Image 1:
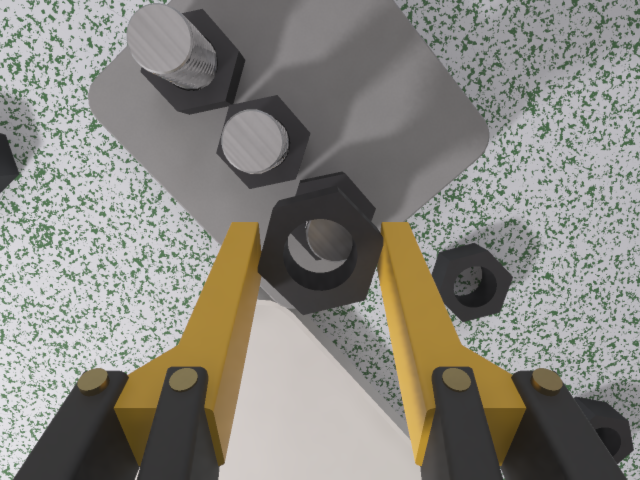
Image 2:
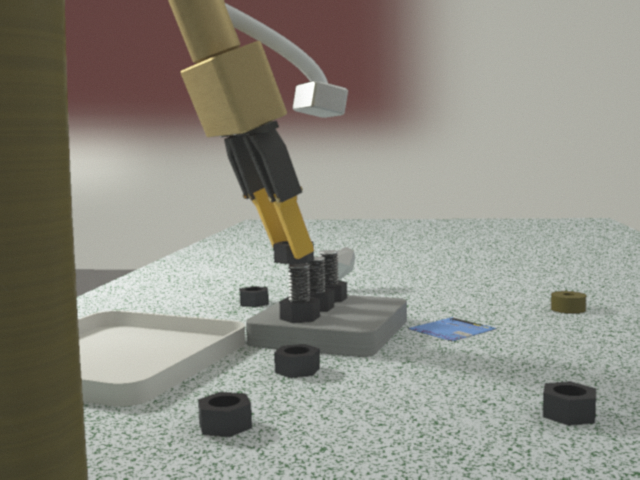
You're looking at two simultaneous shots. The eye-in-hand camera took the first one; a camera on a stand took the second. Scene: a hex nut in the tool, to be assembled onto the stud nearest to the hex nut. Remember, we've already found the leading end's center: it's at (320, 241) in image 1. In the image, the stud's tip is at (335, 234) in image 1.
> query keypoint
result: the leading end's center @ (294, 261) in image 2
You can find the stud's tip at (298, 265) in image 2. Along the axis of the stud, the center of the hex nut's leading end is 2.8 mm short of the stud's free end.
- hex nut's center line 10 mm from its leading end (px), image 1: (320, 249)
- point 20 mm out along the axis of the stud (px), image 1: (340, 248)
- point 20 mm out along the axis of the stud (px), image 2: (298, 242)
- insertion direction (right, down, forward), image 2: [0.02, 0.99, 0.14]
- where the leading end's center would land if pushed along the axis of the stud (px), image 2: (294, 264)
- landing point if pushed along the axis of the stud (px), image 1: (319, 239)

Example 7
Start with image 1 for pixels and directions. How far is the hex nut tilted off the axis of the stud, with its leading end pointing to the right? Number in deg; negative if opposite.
2

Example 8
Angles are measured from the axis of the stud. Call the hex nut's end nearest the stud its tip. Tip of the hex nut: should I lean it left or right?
Left.

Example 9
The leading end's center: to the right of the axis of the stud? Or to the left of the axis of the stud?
left

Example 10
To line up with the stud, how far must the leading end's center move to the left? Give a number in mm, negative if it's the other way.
-5.2

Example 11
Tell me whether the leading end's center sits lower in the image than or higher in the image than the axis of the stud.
lower

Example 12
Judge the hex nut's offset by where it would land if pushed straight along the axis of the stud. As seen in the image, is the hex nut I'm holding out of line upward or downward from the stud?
downward

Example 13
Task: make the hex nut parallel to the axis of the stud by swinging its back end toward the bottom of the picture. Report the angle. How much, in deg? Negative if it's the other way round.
-1
